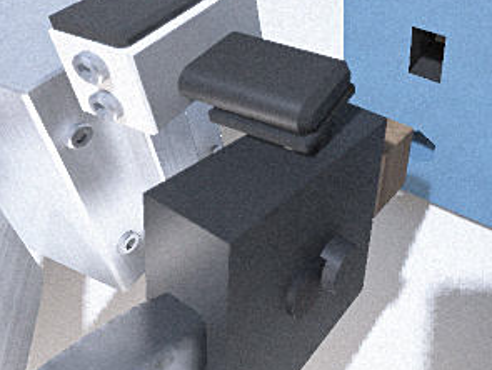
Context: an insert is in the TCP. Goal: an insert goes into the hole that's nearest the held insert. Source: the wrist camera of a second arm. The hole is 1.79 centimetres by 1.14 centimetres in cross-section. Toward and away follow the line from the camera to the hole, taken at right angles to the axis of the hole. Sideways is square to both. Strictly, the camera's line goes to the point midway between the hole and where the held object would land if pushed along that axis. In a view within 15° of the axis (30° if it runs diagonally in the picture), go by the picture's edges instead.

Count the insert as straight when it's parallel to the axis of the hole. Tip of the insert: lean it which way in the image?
Left
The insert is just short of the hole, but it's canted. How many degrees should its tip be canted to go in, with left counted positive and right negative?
+8°
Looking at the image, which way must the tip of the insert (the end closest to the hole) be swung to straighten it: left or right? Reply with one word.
left
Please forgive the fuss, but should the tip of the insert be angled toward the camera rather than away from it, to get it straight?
Yes
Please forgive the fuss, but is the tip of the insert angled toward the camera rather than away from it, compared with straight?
No
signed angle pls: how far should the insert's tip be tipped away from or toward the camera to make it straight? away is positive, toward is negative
-10°
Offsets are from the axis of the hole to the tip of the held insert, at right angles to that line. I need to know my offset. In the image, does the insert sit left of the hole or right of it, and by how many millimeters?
Right of it, 8.5 mm
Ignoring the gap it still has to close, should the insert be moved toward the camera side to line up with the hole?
Yes
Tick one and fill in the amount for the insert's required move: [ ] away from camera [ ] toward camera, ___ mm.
Toward camera, 6.6 mm
